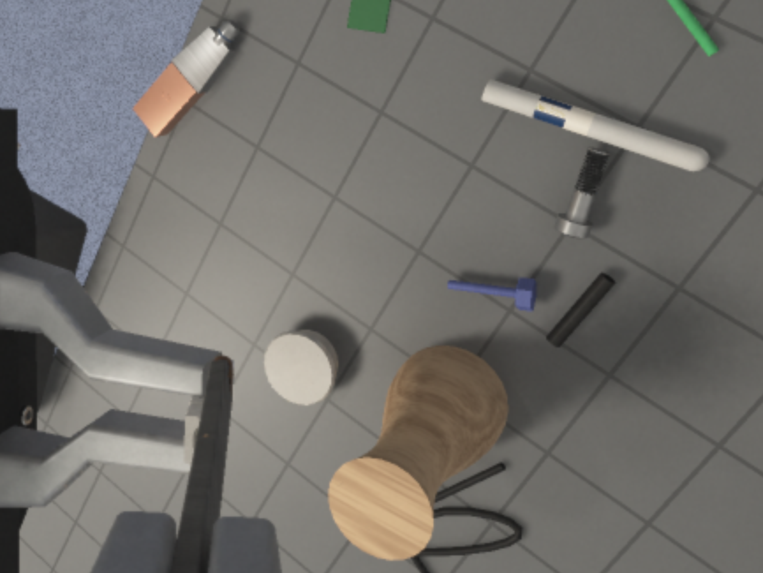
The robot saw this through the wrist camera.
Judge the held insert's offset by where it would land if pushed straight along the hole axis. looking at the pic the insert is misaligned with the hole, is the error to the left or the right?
to the right
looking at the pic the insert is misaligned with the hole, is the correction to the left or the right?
to the left
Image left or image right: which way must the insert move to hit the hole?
Image left
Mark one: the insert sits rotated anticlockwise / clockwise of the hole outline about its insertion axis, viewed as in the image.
anticlockwise
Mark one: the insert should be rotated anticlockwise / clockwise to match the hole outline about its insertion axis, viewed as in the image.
clockwise
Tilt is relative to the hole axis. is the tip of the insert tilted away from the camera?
no
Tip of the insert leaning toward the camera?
Yes
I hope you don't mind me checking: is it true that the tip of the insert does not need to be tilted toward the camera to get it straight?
Yes
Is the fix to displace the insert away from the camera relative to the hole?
Yes
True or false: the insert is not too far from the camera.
True
